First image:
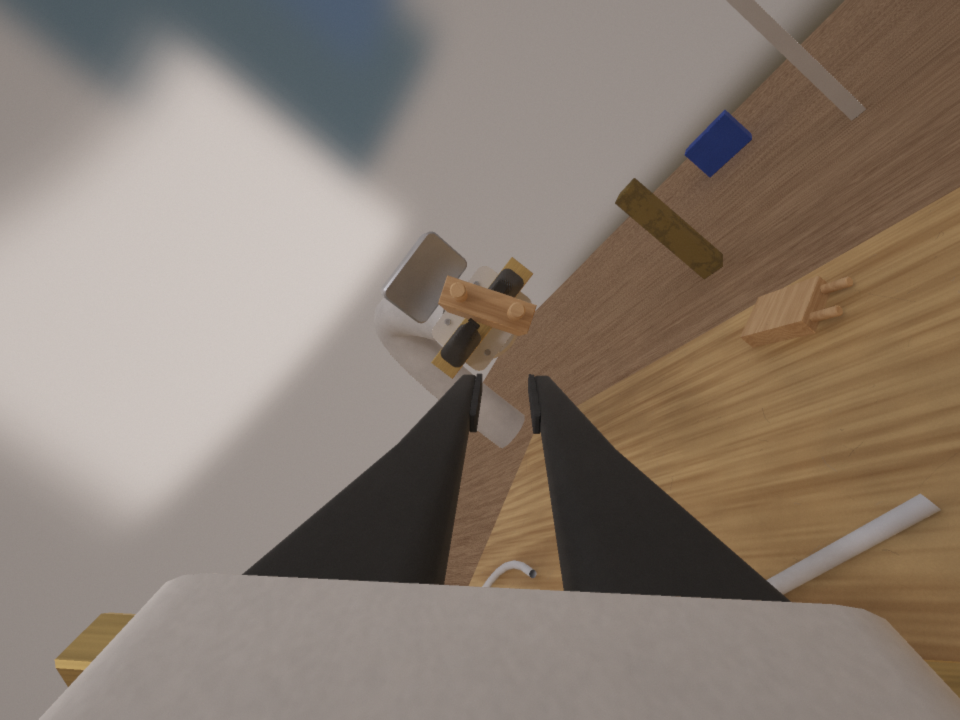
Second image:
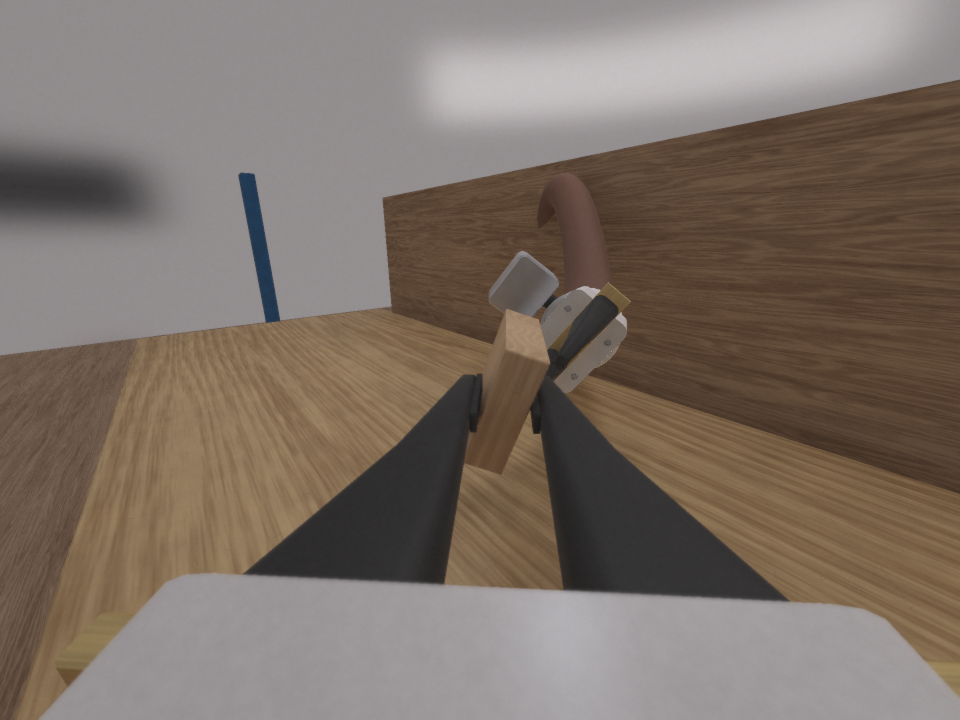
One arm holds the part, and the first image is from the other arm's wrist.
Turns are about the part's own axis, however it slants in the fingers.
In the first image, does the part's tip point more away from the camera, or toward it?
Toward

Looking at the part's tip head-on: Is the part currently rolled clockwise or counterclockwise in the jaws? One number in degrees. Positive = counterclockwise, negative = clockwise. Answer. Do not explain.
19.0
